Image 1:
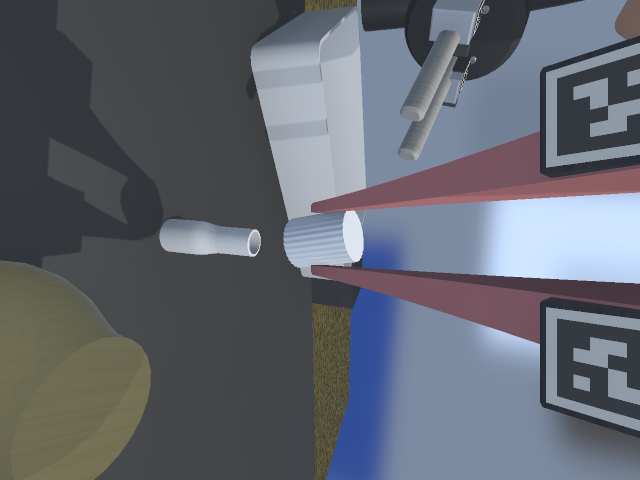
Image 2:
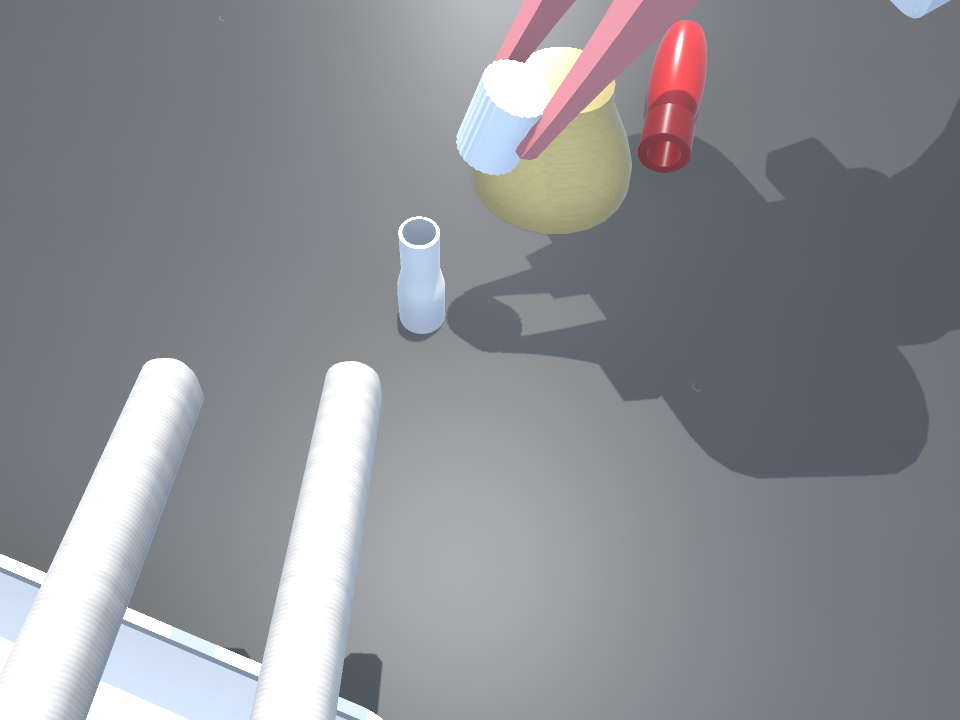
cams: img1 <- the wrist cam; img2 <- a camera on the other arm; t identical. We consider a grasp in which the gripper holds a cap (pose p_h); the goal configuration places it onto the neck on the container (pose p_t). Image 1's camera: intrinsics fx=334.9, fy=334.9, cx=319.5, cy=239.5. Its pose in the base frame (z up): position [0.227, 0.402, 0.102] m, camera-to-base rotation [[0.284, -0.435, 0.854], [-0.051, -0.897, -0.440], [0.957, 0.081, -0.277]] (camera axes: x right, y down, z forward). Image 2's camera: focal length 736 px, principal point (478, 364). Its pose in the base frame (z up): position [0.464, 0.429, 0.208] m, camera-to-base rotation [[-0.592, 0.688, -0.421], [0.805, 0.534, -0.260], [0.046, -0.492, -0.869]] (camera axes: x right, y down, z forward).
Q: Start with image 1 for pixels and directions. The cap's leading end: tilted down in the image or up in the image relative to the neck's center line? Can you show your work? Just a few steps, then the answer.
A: Leading end at (297, 242)
20 mm back along its center line: (345, 236)
If it were straight, that would be at (348, 247)
The difference has a component of 10.4 px up in the image
At about 2.78 px/mm, that's 10.4 / 2.78 = 3.7 mm
Its rear end leans asin(3.7 / 20) = 11° that way, so its leading end points down in the image
Answer: Down
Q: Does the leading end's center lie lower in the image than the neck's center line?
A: No
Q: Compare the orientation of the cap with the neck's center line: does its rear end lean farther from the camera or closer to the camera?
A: Closer
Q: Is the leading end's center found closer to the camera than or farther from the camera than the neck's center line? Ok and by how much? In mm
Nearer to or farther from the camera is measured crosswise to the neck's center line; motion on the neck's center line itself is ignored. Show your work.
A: Image 1: leading end at (297, 242), neck at (254, 242)
Image 2: leading end at (488, 147), neck at (419, 232)
Let g be the gap along the axis, d the offset away from image 1's camera, and s the offset downward in image 1
s ≈ -1.7 mm
In image 1 it looks 15.9 mm out along the axis: 0.89 g + 0.45 d = 15.9
In image 2 it looks 20.3 mm across the axis (right is positive): -0.93 d - 0.36 s = 20.3
Solving: g = 28.6 mm, d = -21.2 mm
Answer: Closer, 21.2 mm
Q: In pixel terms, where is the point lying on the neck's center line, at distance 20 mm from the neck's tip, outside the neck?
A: (294, 246)
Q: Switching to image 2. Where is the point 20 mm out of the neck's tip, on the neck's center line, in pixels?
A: (417, 186)
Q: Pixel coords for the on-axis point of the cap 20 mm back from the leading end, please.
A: (513, 97)
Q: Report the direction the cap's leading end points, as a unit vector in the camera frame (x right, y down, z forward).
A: [-0.31, 0.39, 0.86]
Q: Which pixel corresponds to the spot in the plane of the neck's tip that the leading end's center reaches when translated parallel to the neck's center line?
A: (483, 215)
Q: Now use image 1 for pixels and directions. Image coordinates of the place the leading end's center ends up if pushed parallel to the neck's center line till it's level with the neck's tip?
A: (231, 236)
